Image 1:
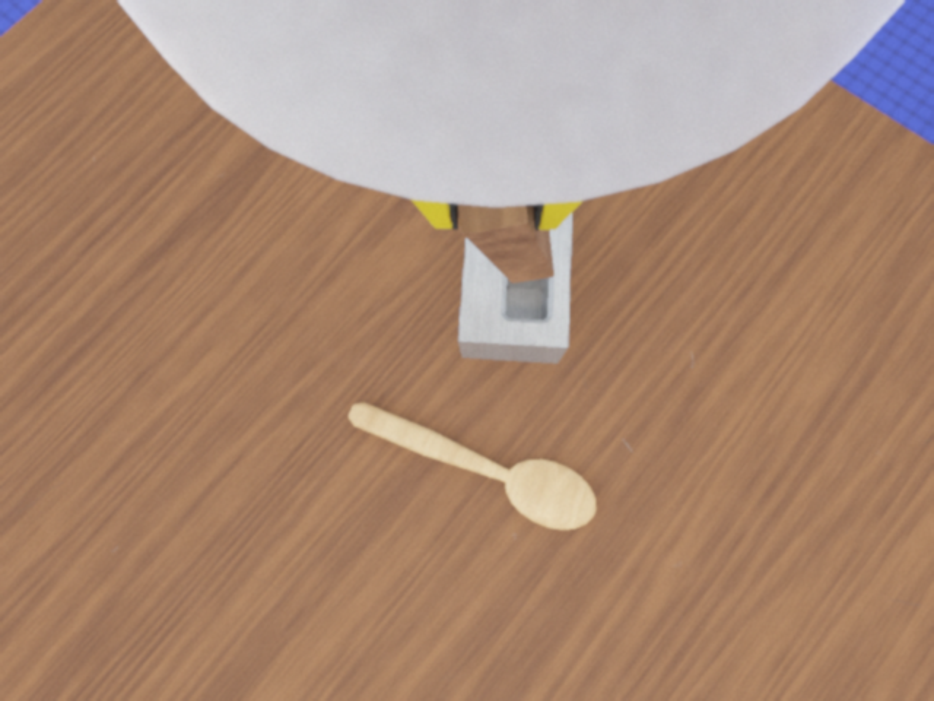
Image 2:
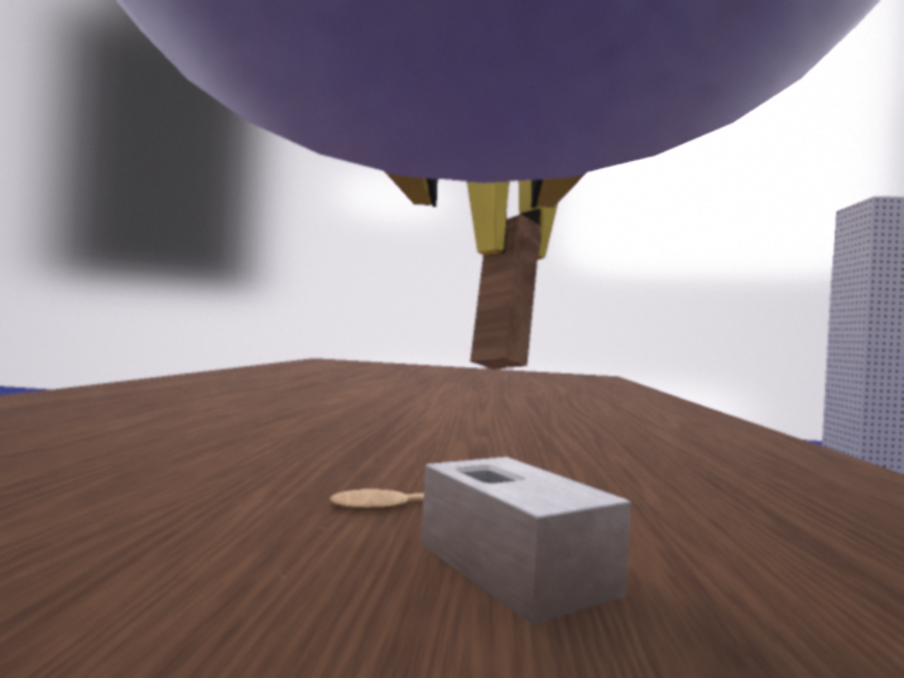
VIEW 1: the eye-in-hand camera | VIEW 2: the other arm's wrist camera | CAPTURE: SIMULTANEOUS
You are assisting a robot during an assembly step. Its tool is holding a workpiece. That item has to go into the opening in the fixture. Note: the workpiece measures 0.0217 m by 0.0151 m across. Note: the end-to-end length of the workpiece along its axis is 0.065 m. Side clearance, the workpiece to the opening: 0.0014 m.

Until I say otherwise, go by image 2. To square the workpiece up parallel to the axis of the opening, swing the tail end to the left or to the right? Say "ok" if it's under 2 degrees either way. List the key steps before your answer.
Tip at (498, 364)
50 mm back along its center line: (510, 256)
If it were straight, that would be at (504, 248)
The difference has a component of 6.3 px to the right
At about 2.27 px/mm, that's 6.3 / 2.27 = 2.8 mm
Its tail end leans asin(2.8 / 50) = 3° that way, so its tip points to the left
Answer: left

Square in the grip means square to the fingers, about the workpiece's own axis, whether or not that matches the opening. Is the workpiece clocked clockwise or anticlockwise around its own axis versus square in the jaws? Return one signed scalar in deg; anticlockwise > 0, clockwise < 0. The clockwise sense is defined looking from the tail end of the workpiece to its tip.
7

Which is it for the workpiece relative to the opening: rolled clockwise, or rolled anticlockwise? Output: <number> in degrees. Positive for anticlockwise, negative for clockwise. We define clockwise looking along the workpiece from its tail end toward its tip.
8

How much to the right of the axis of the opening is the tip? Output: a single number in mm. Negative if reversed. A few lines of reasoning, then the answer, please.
Tip at (498, 364), opening at (488, 473)
Gap along the axis ≈ 46.7 mm
Pushed straight in, it lands at (492, 472)
Its miss has a component of 3.5 px to the right
Scale that way ≈ 2.34 px/mm
Offset = 3.5 / 2.34 = 1.5 mm
Answer: 1.5

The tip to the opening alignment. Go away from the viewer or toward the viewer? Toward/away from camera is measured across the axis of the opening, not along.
toward

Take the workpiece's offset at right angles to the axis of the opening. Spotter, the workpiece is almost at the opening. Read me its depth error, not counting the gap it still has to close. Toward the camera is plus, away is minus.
-2.6 mm

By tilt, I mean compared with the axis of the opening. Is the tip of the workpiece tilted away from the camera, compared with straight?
No

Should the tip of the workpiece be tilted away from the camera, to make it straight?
Yes

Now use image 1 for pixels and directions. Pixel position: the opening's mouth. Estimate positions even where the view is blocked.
(527, 290)

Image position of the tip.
(529, 248)

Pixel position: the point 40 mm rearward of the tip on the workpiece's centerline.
(508, 214)

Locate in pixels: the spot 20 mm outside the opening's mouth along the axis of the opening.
(531, 273)

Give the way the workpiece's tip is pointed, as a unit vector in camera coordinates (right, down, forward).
[0.25, 0.05, 0.97]

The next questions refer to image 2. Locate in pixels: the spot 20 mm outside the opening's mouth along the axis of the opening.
(491, 426)

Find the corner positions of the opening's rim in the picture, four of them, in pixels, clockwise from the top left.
(455, 468), (489, 465), (523, 478), (488, 482)

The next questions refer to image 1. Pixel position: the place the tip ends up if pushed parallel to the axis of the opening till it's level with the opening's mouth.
(521, 292)

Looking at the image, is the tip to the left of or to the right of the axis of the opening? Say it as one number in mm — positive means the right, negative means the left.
-2.5

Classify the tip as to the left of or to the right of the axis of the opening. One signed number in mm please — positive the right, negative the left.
-2.5
